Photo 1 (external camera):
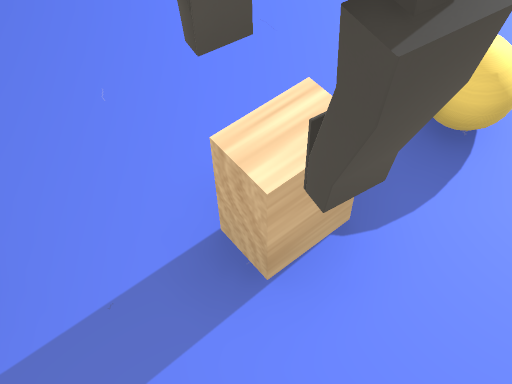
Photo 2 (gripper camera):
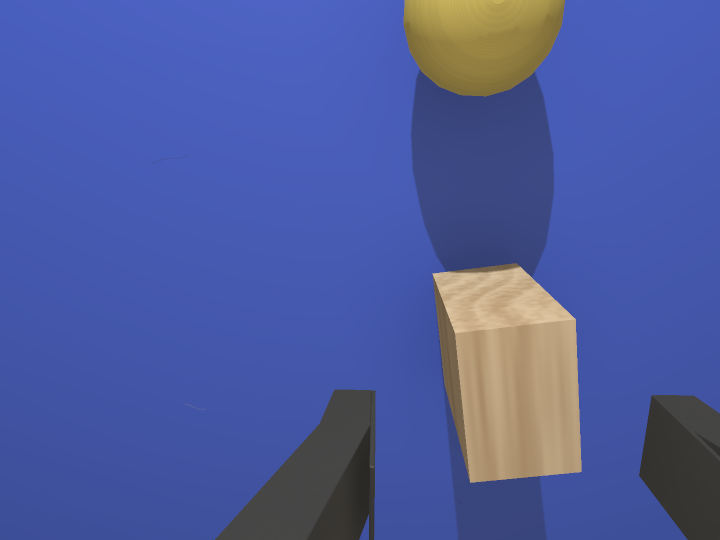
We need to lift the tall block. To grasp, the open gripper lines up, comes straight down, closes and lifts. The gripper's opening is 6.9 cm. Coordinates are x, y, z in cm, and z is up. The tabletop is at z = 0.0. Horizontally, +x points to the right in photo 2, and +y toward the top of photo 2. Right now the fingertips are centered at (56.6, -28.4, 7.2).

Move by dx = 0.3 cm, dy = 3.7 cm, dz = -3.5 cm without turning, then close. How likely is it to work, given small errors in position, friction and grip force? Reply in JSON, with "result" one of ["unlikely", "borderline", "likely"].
{"result": "unlikely"}

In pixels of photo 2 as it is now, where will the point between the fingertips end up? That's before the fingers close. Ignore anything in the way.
(500, 260)

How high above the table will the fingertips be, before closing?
3.7 cm

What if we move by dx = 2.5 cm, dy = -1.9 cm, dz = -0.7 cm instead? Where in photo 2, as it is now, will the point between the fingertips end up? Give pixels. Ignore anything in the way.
(587, 483)

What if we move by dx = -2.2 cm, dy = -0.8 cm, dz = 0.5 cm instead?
(425, 470)

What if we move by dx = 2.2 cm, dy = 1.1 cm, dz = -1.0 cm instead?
(584, 379)
